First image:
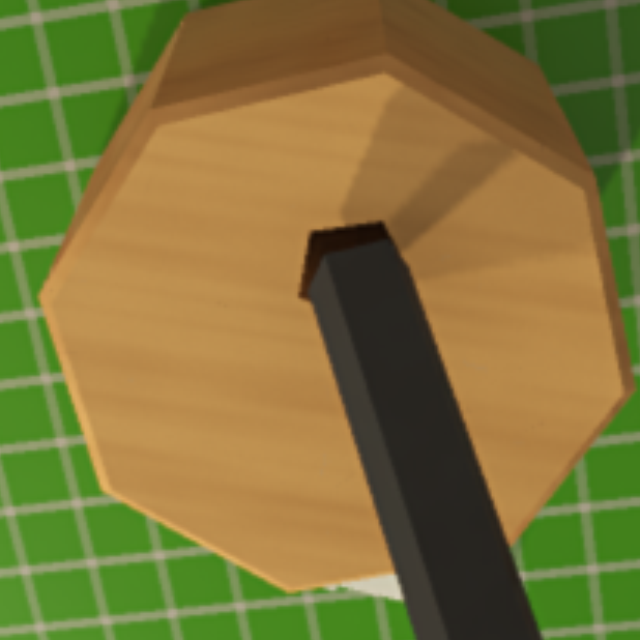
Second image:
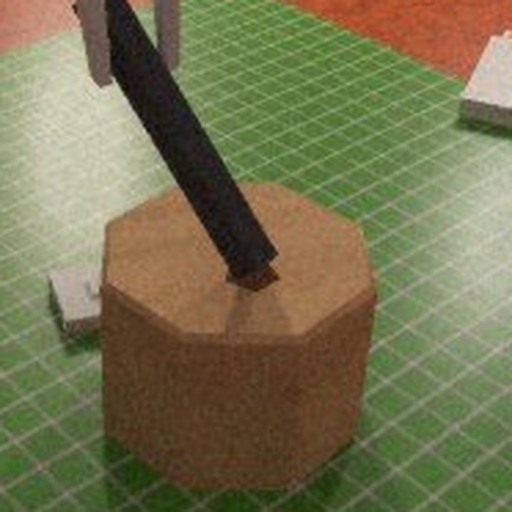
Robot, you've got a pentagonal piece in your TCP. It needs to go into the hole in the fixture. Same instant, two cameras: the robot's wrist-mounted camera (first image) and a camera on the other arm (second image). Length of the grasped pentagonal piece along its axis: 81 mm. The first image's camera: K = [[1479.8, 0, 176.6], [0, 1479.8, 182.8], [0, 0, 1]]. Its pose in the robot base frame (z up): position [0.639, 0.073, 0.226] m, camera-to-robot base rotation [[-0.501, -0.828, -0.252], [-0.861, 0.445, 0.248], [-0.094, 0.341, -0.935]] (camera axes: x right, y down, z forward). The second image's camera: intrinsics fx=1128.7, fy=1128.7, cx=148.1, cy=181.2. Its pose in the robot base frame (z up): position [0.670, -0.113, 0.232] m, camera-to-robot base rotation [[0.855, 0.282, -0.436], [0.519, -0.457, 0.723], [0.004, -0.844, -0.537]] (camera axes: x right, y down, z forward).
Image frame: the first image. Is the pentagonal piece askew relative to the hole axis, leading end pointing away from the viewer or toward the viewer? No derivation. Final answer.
toward
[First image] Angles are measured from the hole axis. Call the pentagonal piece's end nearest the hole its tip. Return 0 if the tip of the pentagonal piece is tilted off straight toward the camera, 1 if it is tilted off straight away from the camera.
0
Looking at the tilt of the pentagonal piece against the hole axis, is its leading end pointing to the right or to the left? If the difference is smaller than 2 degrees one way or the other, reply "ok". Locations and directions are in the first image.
left
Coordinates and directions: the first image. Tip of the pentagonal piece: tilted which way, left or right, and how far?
13.7° to the left
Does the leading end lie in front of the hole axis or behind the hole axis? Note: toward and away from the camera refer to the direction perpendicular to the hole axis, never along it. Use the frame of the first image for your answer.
in front
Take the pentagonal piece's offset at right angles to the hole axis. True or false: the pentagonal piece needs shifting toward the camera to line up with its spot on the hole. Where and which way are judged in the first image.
False
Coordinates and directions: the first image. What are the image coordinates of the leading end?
(357, 268)
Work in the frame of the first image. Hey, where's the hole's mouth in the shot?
(353, 272)
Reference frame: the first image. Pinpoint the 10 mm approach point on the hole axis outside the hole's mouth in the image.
(354, 305)
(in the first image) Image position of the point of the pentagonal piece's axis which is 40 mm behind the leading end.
(461, 577)
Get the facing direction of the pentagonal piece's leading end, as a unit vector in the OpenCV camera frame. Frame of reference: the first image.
[-0.21, -0.80, 0.56]
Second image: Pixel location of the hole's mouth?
(251, 274)
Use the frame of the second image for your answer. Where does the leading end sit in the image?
(257, 265)
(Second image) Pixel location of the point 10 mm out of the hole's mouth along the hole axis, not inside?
(253, 243)
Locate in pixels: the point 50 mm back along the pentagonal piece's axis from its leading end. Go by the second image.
(157, 99)
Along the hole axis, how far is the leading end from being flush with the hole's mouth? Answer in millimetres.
4.5 mm
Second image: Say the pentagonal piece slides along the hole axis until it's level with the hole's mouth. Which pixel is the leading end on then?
(256, 279)
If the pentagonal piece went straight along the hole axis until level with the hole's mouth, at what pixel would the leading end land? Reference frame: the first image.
(356, 254)
